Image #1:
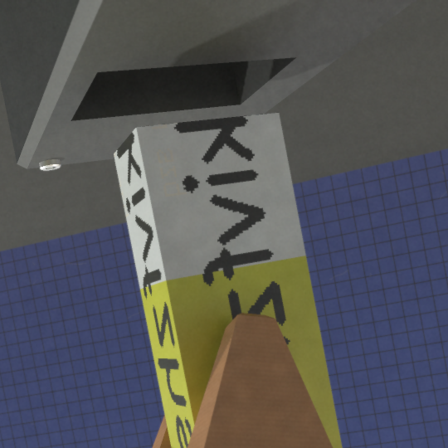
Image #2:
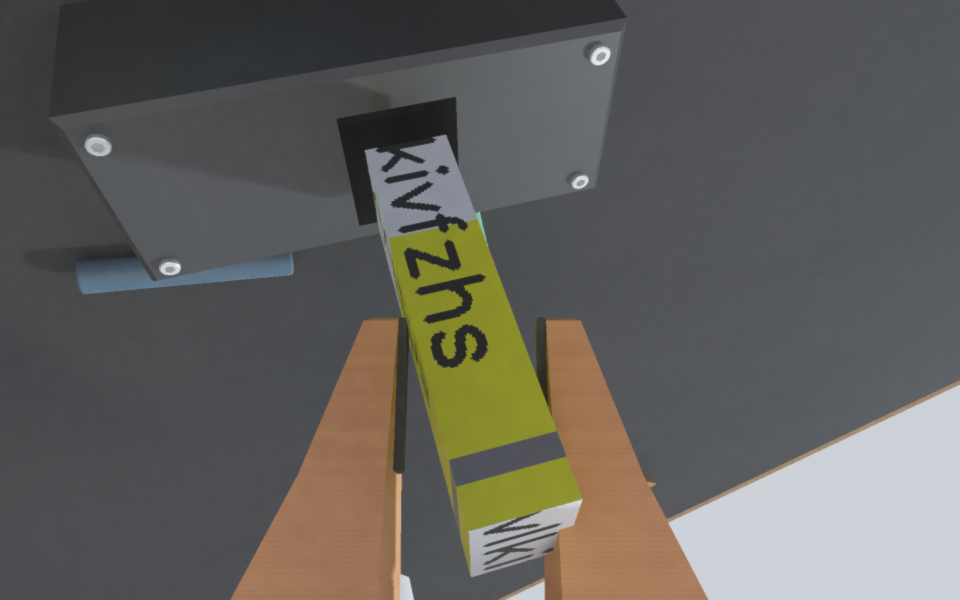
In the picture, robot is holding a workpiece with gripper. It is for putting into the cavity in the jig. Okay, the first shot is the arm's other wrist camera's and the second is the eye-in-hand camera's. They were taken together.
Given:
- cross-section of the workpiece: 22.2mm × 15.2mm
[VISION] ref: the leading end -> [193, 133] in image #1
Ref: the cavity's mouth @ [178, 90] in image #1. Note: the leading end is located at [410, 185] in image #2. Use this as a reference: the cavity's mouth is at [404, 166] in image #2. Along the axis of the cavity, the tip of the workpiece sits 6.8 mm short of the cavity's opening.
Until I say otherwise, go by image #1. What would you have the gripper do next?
It's lined up and straight, so guide it straight in.
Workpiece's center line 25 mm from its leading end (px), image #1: [224, 293]
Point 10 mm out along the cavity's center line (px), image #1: [191, 155]
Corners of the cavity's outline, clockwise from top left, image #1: [97, 72], [296, 57], [240, 104], [70, 121]
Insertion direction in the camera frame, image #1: [-0.19, -0.98, -0.03]
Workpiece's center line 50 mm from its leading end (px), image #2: [479, 405]
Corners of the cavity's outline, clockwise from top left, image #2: [336, 118], [456, 96], [460, 204], [359, 226]
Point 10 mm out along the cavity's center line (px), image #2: [415, 200]
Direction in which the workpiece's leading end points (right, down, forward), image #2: [-0.27, -0.78, 0.56]
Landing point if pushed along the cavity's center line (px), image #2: [403, 162]
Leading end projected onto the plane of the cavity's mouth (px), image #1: [185, 89]
